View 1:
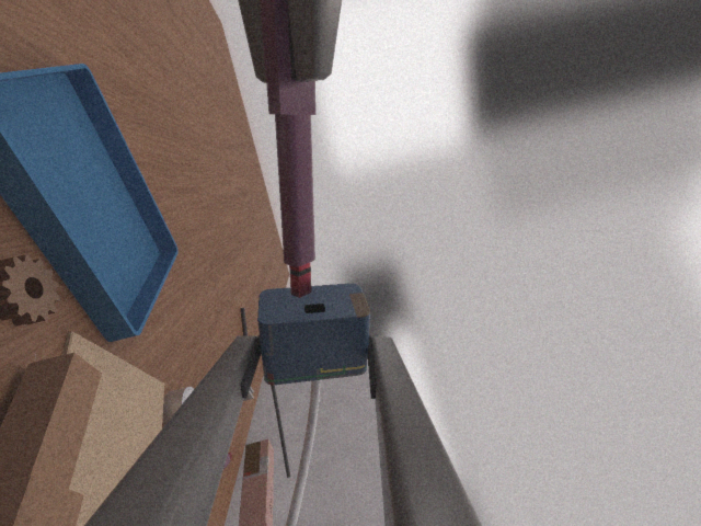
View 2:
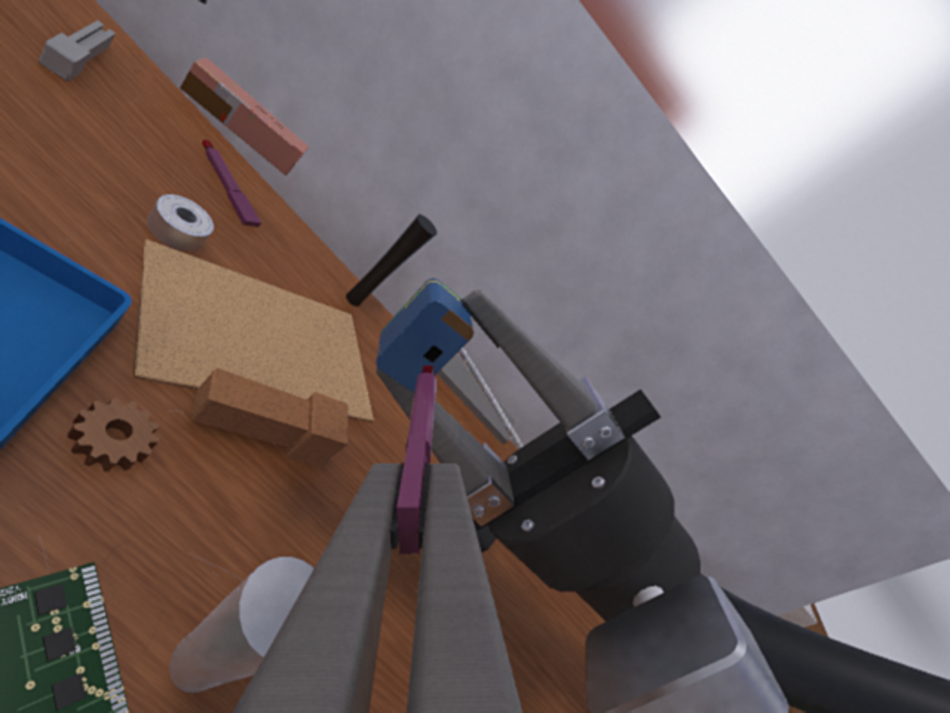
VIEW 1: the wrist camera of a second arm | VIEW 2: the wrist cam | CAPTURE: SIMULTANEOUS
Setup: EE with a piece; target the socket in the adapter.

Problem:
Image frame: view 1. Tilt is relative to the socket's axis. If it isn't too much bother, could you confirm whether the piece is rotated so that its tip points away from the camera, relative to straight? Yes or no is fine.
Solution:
No
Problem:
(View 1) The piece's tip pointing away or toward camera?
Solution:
toward
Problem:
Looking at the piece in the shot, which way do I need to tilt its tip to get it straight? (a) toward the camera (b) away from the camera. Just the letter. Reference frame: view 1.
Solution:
b
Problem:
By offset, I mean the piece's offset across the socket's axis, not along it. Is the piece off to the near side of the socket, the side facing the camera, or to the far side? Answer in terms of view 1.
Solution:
near
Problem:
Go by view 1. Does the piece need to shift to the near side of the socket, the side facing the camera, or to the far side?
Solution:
far
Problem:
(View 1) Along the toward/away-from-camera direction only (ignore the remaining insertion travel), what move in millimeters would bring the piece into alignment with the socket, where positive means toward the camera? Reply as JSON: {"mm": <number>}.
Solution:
{"mm": -1}
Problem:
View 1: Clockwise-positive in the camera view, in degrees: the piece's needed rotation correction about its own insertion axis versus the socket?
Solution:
42°
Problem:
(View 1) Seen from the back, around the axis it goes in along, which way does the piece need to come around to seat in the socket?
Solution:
Clockwise
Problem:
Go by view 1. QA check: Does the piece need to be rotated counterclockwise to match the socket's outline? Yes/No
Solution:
No
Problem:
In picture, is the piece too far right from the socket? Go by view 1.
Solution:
No
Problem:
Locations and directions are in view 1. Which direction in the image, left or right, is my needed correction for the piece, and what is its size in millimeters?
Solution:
Right, 4 mm
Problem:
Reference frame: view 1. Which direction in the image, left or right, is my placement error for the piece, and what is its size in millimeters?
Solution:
Left, 4 mm
